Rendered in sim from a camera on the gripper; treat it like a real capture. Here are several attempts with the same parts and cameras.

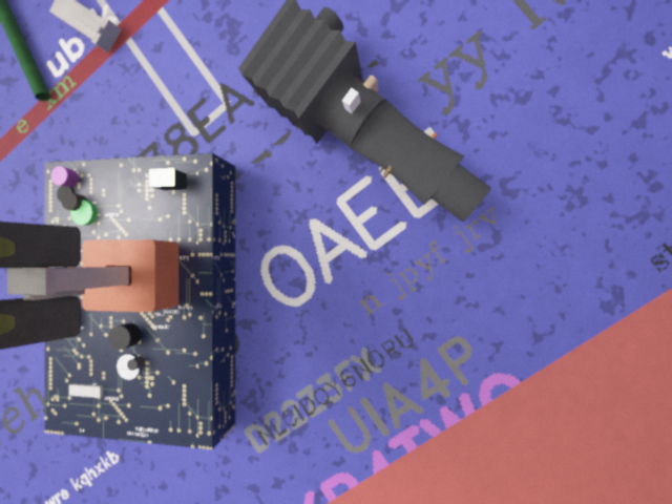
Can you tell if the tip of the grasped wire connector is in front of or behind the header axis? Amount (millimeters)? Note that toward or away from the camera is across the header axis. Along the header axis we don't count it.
0.0 mm

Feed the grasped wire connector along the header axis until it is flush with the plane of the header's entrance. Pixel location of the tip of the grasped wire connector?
(117, 275)

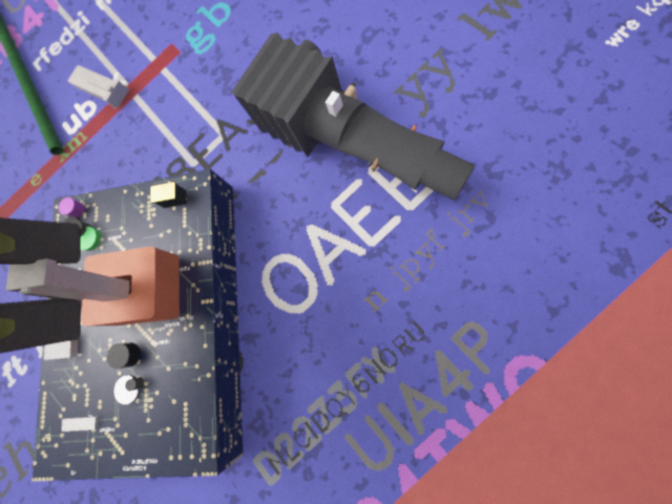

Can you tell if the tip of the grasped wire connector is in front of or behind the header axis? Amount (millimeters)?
0.3 mm in front

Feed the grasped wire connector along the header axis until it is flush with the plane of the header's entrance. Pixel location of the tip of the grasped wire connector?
(117, 291)

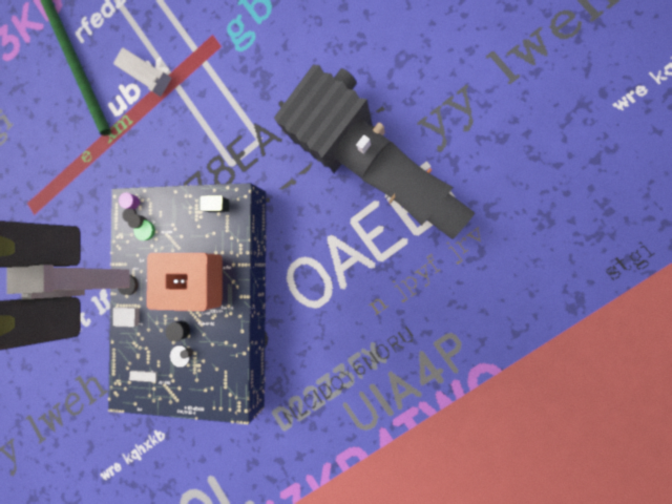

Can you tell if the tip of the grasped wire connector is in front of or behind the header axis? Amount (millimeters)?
0.2 mm in front

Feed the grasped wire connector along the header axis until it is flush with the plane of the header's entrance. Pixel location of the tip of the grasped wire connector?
(176, 276)

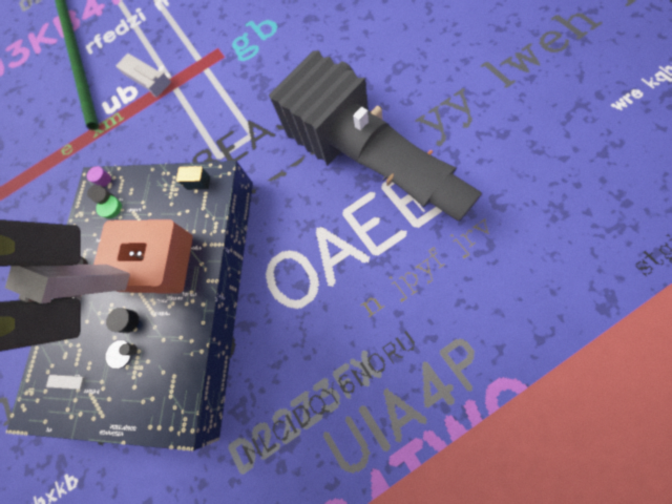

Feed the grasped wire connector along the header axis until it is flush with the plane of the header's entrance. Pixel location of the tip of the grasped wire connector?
(122, 279)

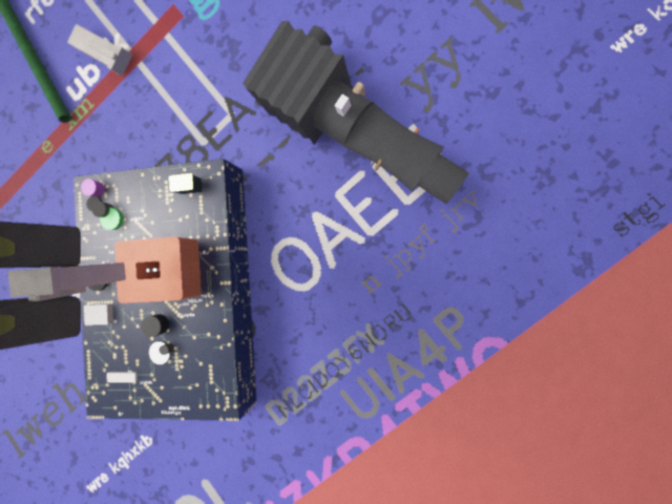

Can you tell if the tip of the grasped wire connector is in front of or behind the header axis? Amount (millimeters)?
0.0 mm

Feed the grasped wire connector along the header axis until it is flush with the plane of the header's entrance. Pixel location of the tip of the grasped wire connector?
(148, 270)

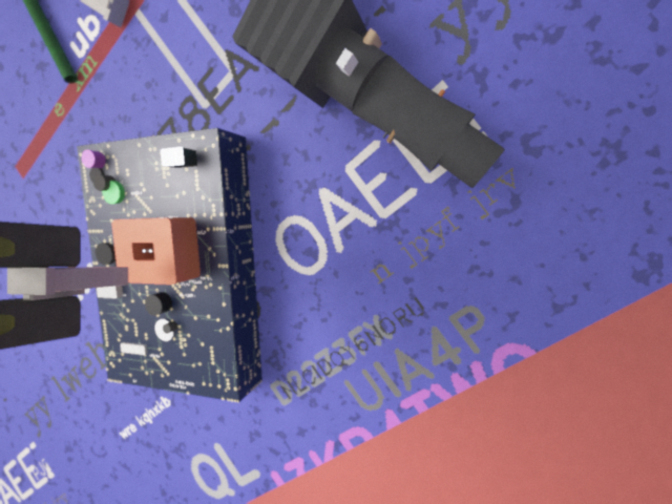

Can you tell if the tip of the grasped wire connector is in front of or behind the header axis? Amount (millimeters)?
0.7 mm in front

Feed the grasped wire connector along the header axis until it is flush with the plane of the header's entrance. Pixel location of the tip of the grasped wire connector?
(148, 268)

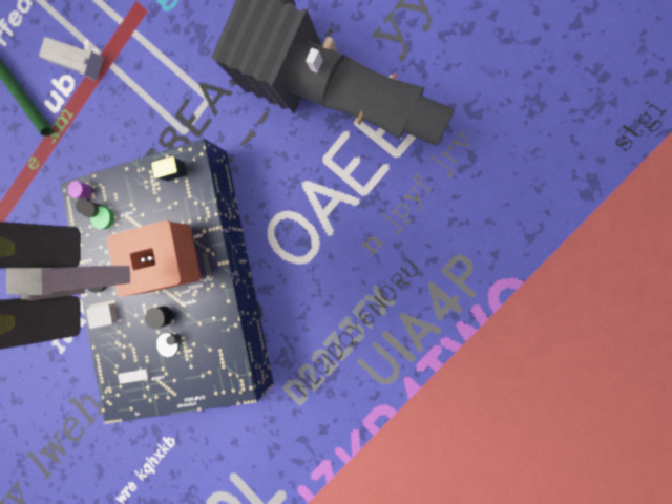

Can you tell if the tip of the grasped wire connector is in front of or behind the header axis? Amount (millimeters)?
2.2 mm in front

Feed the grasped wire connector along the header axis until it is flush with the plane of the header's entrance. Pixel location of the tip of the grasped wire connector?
(149, 272)

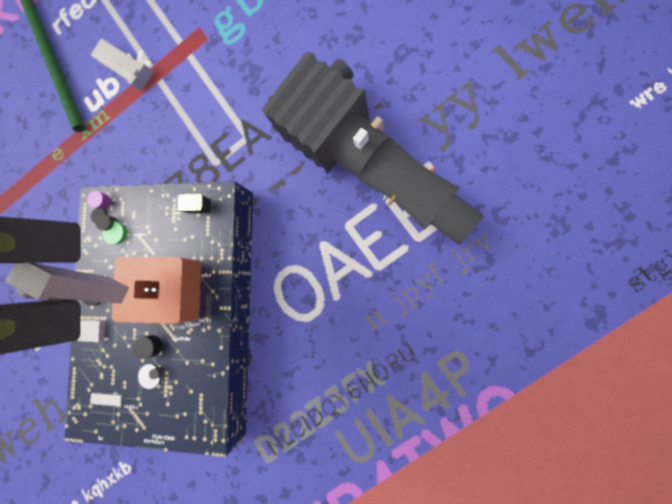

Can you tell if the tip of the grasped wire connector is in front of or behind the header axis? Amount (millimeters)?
1.4 mm behind

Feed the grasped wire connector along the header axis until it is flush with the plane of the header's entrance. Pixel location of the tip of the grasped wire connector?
(142, 289)
